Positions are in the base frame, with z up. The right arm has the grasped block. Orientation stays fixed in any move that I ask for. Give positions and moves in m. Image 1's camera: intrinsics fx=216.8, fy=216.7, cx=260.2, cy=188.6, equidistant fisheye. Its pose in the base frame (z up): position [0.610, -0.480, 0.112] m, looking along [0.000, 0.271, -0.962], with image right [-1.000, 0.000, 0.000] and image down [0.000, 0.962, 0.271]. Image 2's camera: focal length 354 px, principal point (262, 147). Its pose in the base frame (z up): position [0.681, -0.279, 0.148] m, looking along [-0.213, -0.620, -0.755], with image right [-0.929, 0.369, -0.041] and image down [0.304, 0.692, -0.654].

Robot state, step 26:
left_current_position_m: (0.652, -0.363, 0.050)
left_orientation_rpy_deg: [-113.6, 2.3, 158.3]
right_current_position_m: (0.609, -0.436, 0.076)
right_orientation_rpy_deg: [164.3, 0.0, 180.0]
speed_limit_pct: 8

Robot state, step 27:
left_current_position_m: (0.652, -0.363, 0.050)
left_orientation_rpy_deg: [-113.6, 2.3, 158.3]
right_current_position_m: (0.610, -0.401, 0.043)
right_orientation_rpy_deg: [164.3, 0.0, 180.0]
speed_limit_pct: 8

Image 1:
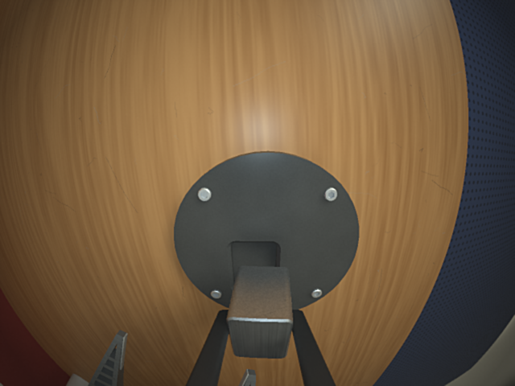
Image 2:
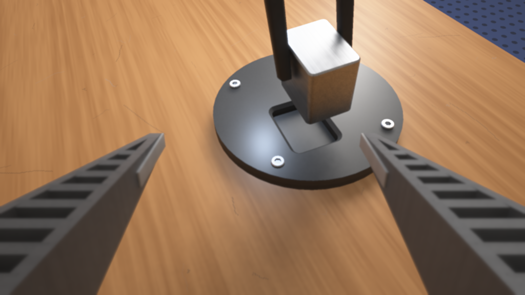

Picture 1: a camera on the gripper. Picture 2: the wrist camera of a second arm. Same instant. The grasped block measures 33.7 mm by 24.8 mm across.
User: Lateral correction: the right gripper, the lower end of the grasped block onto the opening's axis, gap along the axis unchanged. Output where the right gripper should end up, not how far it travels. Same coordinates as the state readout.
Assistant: (0.615, -0.401, 0.043)
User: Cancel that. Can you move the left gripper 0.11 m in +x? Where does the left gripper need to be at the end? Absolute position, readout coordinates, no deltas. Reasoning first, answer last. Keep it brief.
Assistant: Now at (0.652, -0.363, 0.050)
Move by (0.110, 0.000, 0.000)
x: 0.652 + 0.110 = 0.762
y: -0.363 + 0.000 = -0.363
z: 0.050 + 0.000 = 0.050
So: (0.762, -0.363, 0.050)
